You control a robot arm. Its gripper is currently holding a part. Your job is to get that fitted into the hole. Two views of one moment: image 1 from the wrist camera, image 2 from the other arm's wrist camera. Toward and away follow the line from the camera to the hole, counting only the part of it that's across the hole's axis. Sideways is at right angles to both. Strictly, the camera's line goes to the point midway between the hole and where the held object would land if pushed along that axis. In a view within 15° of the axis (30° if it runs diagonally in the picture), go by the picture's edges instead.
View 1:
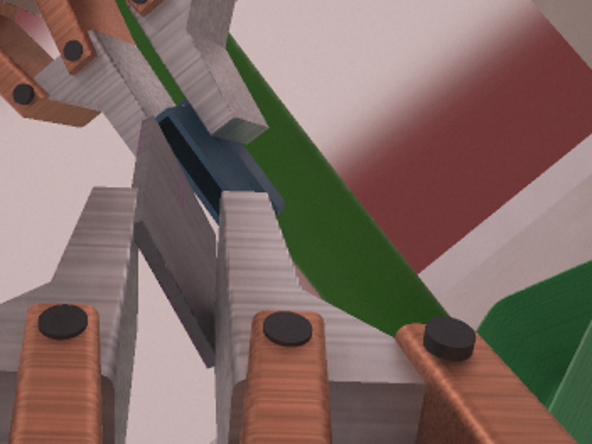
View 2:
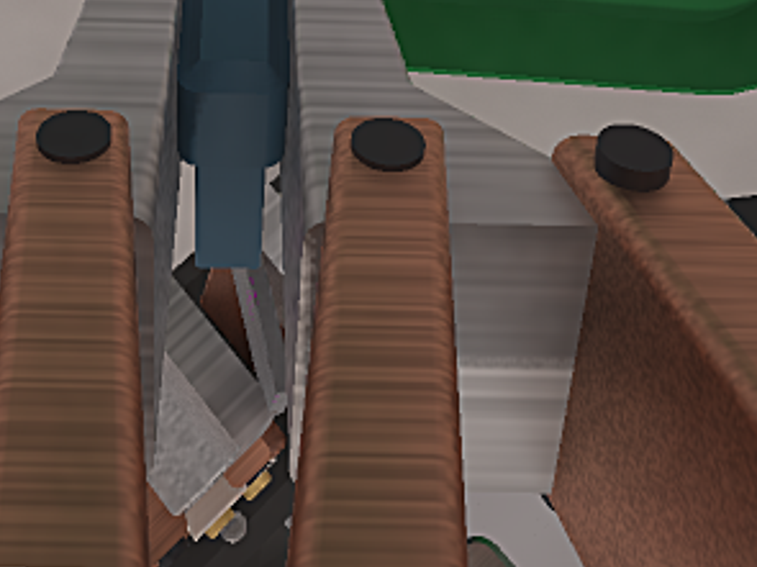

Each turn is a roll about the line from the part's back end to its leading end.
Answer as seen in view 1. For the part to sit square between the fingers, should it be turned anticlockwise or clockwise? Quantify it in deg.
27 degrees clockwise
